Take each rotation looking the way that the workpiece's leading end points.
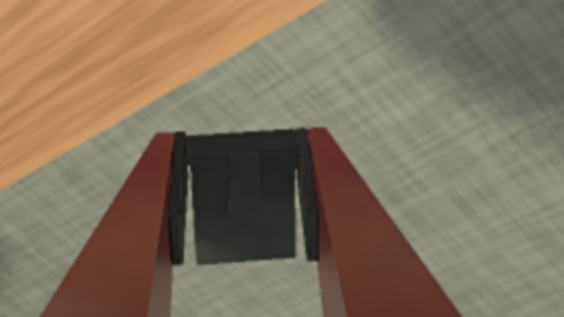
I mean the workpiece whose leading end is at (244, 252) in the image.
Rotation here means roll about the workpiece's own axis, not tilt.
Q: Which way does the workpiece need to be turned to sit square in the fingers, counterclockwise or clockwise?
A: clockwise

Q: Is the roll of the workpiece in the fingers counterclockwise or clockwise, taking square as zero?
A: counterclockwise
